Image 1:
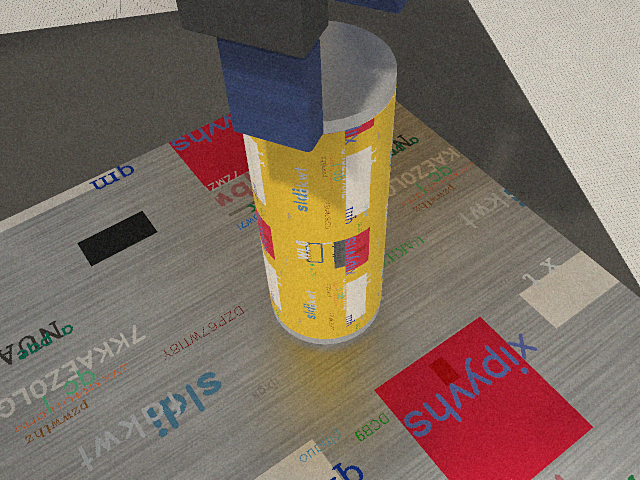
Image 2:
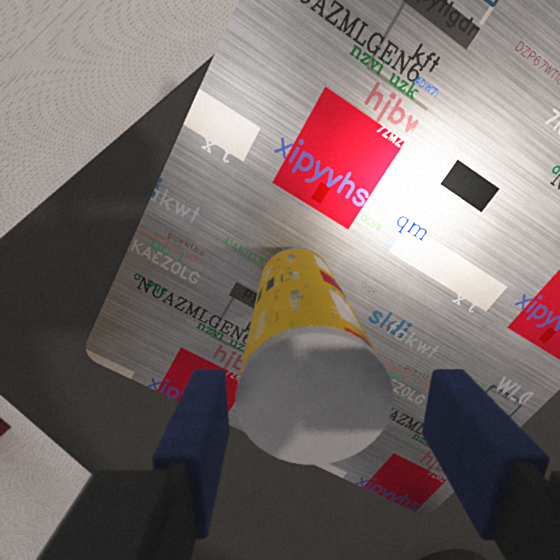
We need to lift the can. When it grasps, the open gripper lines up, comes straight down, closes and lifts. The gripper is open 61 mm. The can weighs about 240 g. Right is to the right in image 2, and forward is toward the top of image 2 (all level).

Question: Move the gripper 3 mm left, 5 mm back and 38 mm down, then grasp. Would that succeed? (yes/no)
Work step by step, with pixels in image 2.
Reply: Open fingertips: (236, 353) and (378, 353)
Their height above the table: 103 mm
Way in: clear.
The fingers overlap it by 31 mm from their tips.
Width at the pads: 52 mm
Once gripped, the pads press on it head-on.
Weight: about 240 g
Center of mass: (301, 319), 1 mm horizontally from the middle of where it's gripped
The pads can hold that.
Answer: yes
